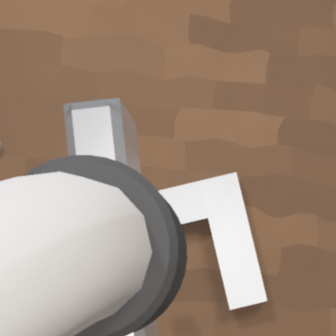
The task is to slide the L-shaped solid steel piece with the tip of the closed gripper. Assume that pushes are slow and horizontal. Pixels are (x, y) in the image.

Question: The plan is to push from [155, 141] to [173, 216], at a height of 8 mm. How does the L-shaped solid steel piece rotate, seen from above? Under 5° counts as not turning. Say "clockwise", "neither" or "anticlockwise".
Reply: anticlockwise

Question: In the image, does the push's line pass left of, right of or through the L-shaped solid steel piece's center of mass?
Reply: Left of it

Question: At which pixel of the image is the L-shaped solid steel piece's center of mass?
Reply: [218, 231]

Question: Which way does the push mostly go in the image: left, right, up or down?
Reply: down
